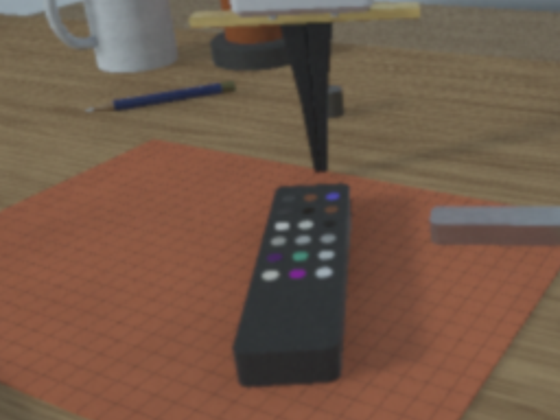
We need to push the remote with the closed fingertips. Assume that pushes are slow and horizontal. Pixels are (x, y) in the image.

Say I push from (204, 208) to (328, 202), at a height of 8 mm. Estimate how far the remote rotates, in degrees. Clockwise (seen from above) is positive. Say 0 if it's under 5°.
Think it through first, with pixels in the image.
In the image, it goes mostly right.
The center of mass is at (303, 267).
The push's line passes above the center of mass.
Pushing right, above the center of mass, turns it clockwise.
Answer: 18
